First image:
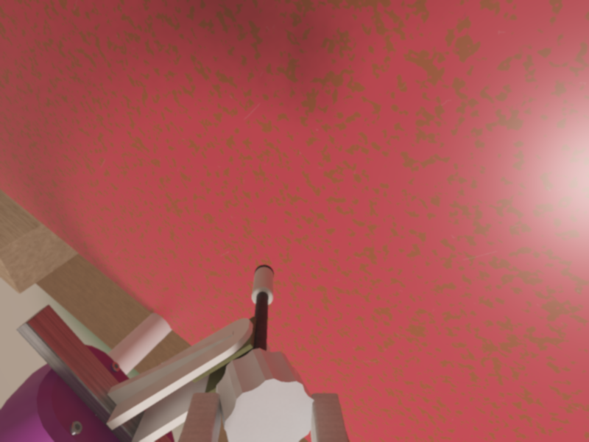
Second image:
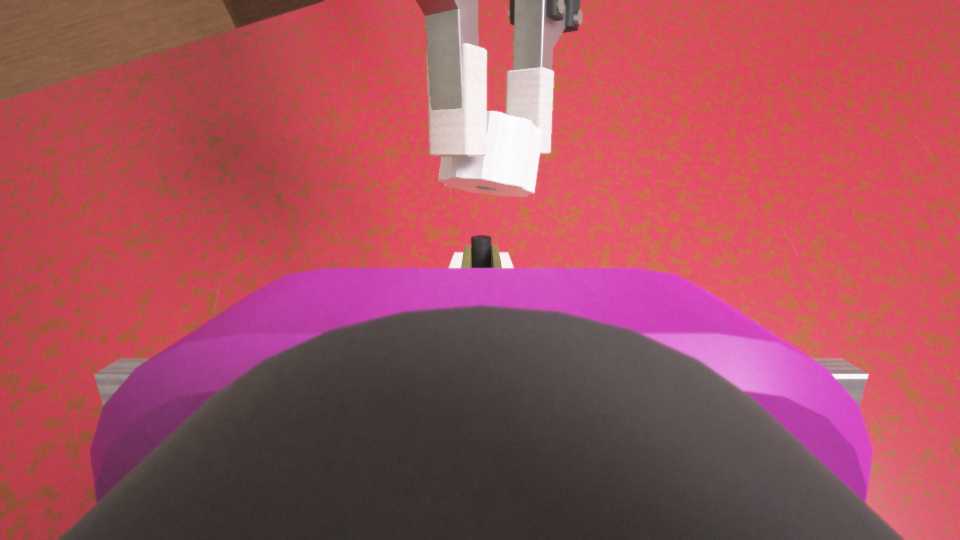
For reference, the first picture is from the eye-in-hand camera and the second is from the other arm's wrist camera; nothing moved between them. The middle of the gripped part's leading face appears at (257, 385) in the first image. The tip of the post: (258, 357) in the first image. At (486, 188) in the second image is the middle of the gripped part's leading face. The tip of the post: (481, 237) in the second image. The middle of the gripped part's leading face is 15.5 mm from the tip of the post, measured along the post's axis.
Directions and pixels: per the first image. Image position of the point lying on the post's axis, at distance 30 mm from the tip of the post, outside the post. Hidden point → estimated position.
(254, 410)
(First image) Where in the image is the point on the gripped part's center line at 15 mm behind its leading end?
(268, 412)
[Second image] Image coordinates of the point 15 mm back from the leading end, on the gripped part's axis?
(492, 139)
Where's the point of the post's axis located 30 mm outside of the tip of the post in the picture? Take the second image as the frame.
(481, 139)
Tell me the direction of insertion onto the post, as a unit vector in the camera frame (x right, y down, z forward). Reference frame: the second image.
[0.00, 0.96, 0.28]
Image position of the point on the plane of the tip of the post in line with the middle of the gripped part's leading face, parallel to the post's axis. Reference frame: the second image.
(485, 237)
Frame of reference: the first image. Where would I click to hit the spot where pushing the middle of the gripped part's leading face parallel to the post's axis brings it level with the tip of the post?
(259, 360)
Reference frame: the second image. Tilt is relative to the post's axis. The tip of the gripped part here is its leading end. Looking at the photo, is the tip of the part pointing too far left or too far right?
It's pointing too far left.
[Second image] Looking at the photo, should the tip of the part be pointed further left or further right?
It should be pointed further right.
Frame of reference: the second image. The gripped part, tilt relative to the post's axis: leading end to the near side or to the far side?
Near side
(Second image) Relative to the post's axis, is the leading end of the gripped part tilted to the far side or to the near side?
Near side
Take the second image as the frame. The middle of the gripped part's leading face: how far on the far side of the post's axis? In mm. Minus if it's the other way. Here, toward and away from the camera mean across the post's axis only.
0
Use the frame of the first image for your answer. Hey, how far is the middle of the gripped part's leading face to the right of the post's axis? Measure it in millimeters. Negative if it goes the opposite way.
1
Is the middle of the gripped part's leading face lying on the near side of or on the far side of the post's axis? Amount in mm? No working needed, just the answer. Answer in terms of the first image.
Far side, 1 mm
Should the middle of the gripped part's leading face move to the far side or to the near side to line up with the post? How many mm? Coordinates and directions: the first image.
Near side, 1 mm
